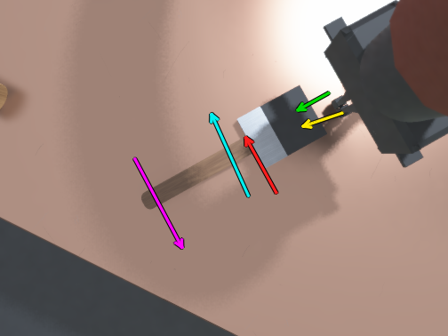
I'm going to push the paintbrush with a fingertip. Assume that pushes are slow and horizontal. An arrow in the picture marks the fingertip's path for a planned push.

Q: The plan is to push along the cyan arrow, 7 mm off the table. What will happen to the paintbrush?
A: It slides, and turns clockwise by about 40° (seen from above).
